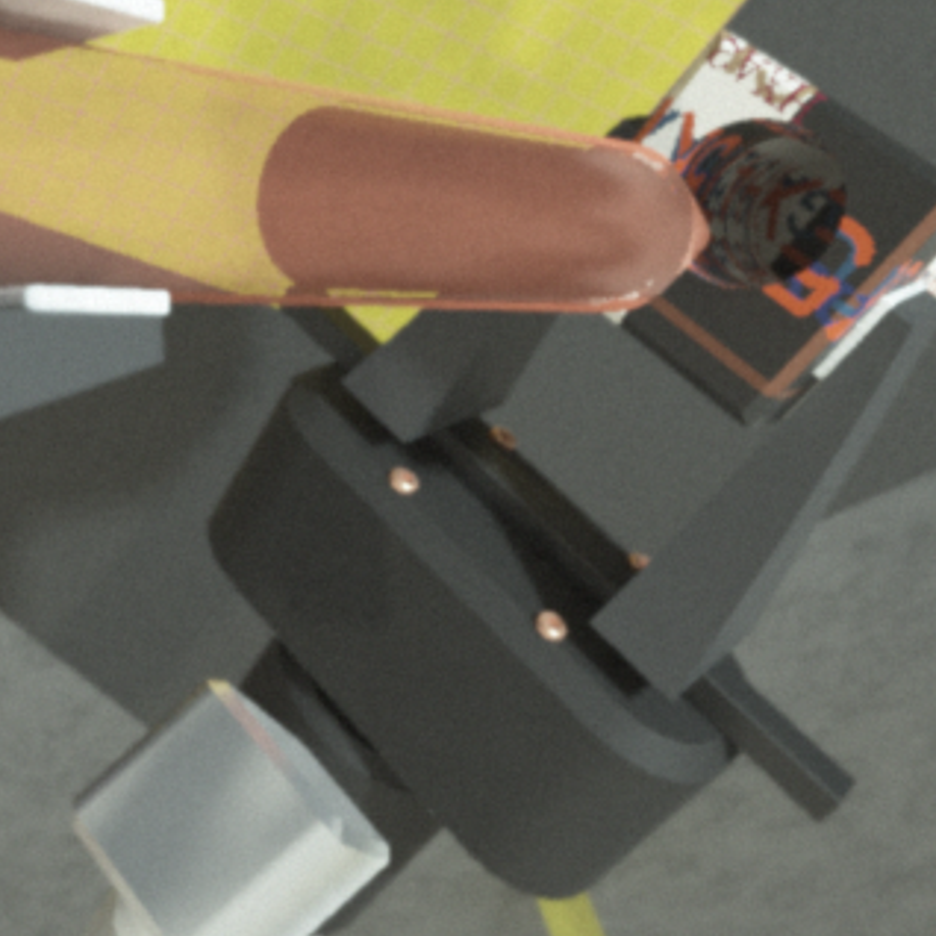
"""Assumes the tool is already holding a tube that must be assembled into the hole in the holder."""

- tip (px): (690, 235)
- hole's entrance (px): (749, 203)
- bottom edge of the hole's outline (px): (747, 289)
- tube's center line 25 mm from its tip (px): (583, 224)
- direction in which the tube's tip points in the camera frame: [0.78, -0.02, 0.62]
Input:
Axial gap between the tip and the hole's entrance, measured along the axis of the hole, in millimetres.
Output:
Unclear when looking along the axis: about 0 to 20 mm. A look from the side would help.
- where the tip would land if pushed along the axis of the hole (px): (710, 239)
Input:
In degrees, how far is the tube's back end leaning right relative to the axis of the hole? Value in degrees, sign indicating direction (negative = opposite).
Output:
-13
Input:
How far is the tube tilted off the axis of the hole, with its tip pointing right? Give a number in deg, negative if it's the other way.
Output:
+13
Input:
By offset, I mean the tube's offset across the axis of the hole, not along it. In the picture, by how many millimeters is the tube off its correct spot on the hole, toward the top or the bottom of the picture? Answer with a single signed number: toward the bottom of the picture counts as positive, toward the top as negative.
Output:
+5 mm
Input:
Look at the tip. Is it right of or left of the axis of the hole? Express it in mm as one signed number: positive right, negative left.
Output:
-5
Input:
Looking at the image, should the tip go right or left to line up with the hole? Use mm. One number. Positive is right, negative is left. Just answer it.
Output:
+5
